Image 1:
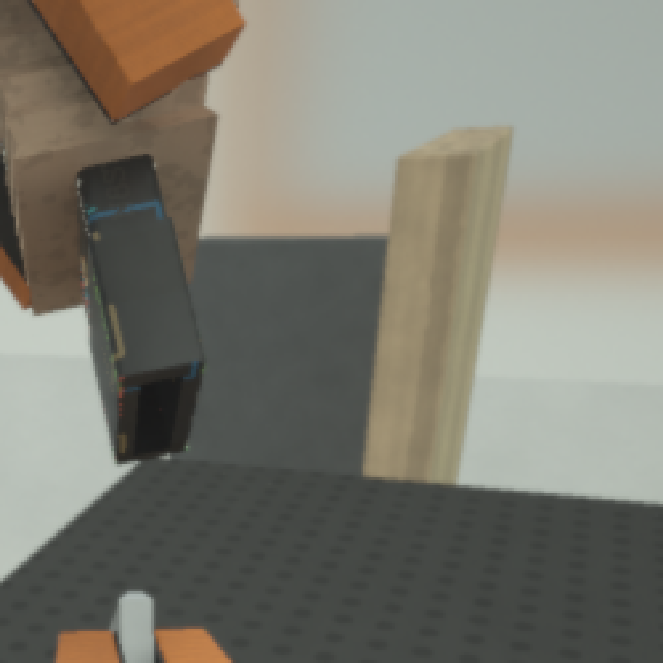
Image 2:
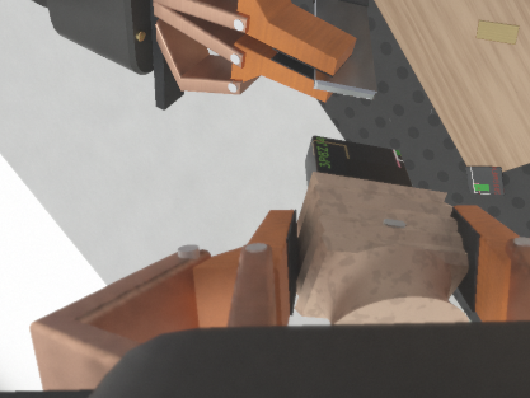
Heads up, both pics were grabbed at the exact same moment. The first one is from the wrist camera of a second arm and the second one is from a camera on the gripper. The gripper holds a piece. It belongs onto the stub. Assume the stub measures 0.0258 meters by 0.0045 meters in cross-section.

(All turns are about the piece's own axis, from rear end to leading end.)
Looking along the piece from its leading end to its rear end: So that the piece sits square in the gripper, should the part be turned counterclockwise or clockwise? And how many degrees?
clockwise, 17°
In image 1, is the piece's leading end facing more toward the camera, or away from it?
toward
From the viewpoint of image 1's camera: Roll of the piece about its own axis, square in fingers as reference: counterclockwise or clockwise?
counterclockwise
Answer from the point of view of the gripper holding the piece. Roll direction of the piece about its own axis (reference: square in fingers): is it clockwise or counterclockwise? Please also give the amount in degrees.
clockwise, 17°
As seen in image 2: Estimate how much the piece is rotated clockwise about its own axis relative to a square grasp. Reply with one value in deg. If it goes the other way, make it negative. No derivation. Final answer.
17
